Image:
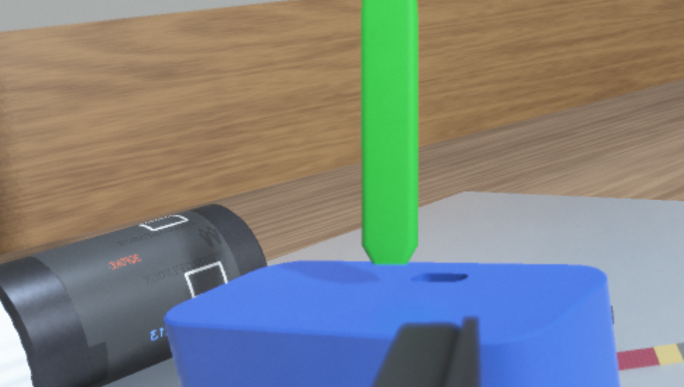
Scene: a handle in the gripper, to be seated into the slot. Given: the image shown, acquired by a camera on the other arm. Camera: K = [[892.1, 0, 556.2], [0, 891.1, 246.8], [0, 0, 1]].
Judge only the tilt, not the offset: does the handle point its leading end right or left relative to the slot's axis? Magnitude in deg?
Left, 10°
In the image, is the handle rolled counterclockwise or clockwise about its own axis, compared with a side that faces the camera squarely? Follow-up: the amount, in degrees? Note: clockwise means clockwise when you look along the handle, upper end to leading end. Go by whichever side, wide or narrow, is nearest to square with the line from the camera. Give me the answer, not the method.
Clockwise, 15°
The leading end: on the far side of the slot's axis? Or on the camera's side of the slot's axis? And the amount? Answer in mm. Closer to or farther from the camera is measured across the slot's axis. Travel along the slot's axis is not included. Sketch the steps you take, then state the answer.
Leading end at (389, 264), slot at (439, 277)
Gap along the axis ≈ 5.2 mm
Pushed straight in, it lands at (394, 288)
Its miss has a component of 2.8 px towards the camera
Scale that way ≈ 1.37 px/mm
Offset = 2.8 / 1.37 = 2.0 mm
Answer: Camera's side, 2.0 mm
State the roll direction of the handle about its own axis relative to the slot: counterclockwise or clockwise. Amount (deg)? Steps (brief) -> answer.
Across its leading end, its midline runs from (373, 264) to (406, 264)
Matched to the slot, that would run from (376, 264) to (403, 264)
So it's rolled about 22° counterclockwise
Answer: Counterclockwise, 22°
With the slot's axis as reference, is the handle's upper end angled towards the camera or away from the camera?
Away
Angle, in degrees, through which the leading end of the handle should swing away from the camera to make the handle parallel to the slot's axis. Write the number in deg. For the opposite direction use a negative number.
13
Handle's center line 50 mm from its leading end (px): (389, 19)
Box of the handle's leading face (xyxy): [373, 264, 406, 264]
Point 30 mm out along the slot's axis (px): (414, 136)
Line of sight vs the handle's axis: 88°
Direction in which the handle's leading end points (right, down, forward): [0.00, 1.00, 0.02]
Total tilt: 16°
